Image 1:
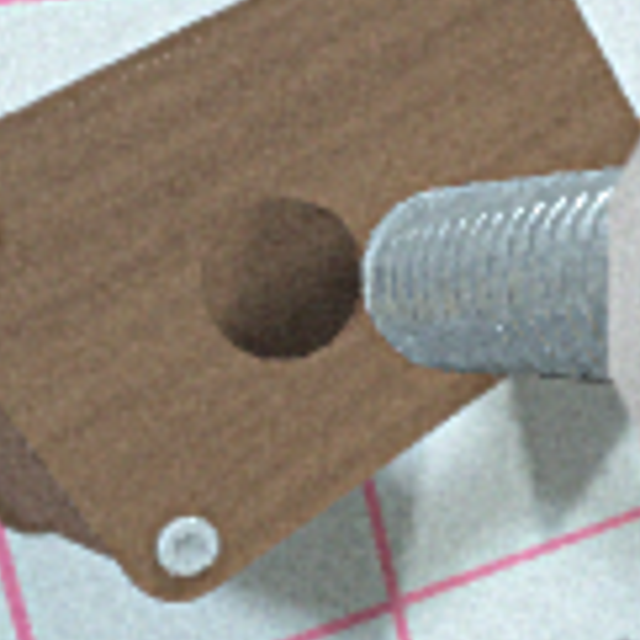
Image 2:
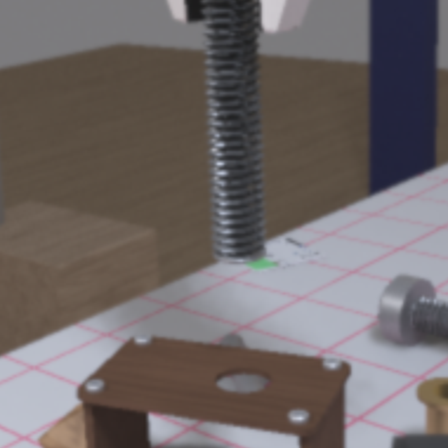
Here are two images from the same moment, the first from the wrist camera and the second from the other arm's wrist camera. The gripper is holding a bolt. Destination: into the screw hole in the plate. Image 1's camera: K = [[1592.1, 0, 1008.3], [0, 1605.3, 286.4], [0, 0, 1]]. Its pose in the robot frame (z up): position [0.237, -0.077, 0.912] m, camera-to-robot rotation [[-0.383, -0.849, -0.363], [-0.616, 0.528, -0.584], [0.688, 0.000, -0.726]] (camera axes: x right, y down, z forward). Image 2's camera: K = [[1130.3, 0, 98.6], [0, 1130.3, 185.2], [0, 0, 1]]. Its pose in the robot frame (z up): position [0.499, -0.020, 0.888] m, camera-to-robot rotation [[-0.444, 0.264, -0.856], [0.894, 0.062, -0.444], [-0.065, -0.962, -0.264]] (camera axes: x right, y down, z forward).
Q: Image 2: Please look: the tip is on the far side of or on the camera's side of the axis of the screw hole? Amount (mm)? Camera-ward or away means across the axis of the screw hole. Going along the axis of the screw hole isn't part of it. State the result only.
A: Camera's side, 0.1 mm
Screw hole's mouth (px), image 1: (286, 280)
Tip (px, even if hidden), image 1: (449, 278)
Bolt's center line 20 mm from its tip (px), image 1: (561, 276)
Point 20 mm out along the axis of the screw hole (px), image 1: (362, 279)
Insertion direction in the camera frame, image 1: [-0.69, 0.00, 0.73]
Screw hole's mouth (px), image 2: (243, 379)
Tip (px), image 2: (239, 255)
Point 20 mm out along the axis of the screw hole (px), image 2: (241, 317)
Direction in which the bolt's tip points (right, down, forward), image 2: [0.07, 0.96, 0.27]
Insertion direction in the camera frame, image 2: [0.06, 0.96, 0.26]
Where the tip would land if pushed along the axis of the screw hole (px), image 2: (243, 379)
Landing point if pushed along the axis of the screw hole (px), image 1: (286, 280)
